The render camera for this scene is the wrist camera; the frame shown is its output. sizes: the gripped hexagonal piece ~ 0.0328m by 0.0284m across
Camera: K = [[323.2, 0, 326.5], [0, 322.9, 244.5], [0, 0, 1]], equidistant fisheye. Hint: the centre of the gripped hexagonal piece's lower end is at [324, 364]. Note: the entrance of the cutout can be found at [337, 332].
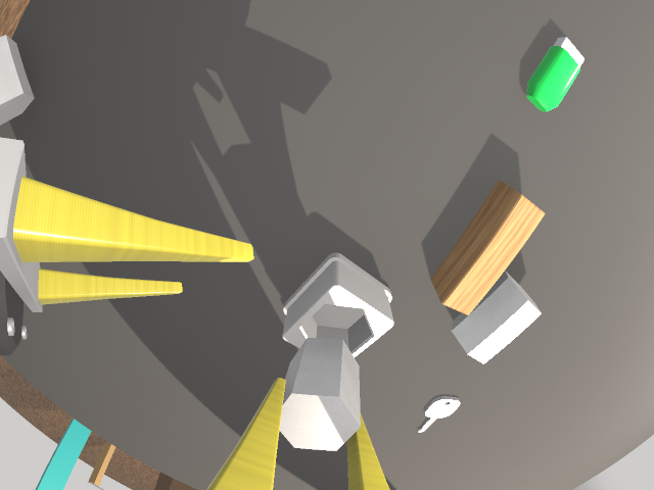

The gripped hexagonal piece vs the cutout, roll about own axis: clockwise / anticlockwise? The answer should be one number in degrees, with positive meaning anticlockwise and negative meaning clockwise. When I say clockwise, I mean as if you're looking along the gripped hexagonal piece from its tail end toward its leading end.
8
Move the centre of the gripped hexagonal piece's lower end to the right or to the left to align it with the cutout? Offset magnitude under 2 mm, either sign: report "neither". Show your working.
Leading end at [324, 364], cutout at [337, 332]
Gap along the axis ≈ 10.0 mm
Pushed straight in, it lands at [325, 349]
Its miss has a component of 12.2 px to the left
Scale that way ≈ 2.05 px/mm
Offset = 12.2 / 2.05 = 6.0 mm
Answer: Right
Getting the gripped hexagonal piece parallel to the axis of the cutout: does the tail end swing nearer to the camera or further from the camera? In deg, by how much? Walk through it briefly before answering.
Leading end at [324, 364]
30 mm back along its center line: [318, 403]
If it were straight, that would be at [322, 416]
The difference has a component of 10.7 px nearer to the camera
At about 1.31 px/mm, that's 10.7 / 1.31 = 8.2 mm
Its tail end leans asin(8.2 / 30) = 16° that way, so its leading end points further from the camera
Answer: 16° further
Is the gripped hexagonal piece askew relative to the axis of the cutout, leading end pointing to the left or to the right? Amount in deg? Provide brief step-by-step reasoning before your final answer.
Leading end at [324, 364]
30 mm back along its center line: [318, 403]
If it were straight, that would be at [322, 416]
The difference has a component of 4.0 px to the left
At about 2.48 px/mm, that's 4.0 / 2.48 = 1.6 mm
Its tail end leans asin(1.6 / 30) = 3° that way, so its leading end points to the right
Answer: 3° right
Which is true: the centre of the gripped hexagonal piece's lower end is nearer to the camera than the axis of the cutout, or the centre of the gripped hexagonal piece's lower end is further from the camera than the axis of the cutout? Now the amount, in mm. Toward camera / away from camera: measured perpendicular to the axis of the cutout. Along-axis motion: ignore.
12.3 mm further
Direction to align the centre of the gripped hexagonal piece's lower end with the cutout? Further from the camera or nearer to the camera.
Nearer
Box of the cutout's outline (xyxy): [303, 306, 371, 354]
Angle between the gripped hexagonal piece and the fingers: 10°
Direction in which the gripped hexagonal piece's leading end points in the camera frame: [0.07, -0.20, 0.98]
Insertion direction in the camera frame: [0.02, -0.46, 0.89]
